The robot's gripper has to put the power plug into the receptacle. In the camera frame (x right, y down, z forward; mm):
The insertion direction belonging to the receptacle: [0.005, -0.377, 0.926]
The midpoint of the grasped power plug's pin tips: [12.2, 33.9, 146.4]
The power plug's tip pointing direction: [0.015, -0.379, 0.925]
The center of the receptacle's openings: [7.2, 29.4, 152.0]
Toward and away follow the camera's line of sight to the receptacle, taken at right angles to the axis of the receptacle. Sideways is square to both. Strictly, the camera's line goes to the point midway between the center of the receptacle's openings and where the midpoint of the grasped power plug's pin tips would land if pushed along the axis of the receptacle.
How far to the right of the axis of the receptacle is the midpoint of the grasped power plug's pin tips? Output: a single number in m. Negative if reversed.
+0.0048
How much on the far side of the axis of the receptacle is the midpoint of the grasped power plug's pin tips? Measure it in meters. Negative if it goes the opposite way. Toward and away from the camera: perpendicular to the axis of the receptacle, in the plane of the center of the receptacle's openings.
+0.0027
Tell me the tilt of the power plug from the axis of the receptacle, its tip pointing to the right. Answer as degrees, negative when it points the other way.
+0.6
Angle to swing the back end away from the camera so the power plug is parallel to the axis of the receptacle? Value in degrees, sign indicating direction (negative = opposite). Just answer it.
-0.1
